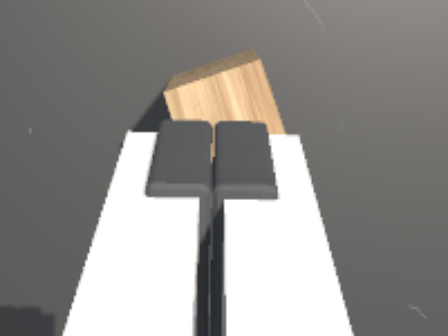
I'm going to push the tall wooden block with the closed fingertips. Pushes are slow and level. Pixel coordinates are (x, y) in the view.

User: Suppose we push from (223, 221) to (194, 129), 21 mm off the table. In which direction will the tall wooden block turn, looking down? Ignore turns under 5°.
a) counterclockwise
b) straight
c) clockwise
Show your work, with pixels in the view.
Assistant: In the view, it goes mostly up.
The center of mass is at (223, 102).
The push's line passes left of the center of mass.
Pushing up, left of the center of mass, turns it clockwise.
Answer: c
